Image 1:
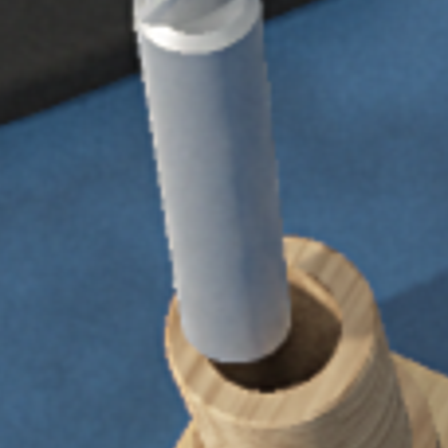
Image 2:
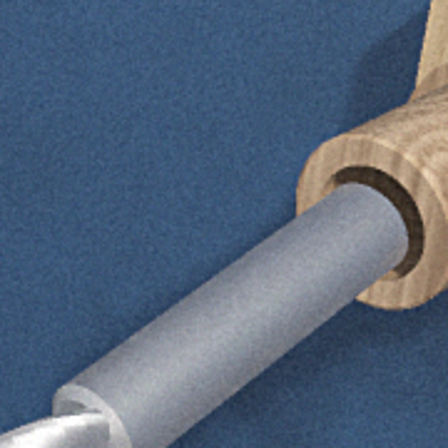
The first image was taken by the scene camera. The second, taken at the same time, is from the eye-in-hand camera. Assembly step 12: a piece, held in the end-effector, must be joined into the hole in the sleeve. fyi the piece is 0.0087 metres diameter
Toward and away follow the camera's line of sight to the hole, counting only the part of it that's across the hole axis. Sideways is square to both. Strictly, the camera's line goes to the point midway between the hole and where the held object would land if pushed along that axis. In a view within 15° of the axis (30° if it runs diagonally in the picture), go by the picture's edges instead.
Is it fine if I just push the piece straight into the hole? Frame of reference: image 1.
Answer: No. Tilt the piece's rear end 8 deg to the left and 6 deg toward the viewer, pivoting on its leading end. Shift the piece 2 mm to the right. Then slide it straight in.
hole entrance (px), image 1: (271, 328)
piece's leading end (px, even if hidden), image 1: (237, 323)
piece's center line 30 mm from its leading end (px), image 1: (207, 87)
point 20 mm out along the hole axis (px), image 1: (229, 211)
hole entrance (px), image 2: (370, 223)
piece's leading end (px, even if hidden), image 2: (372, 221)
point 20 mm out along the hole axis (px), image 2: (246, 290)
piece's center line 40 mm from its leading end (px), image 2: (85, 438)
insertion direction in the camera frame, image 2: [0.72, -0.19, 0.66]
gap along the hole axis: 3 mm
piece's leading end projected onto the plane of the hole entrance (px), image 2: (388, 213)
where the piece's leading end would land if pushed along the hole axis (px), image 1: (243, 338)
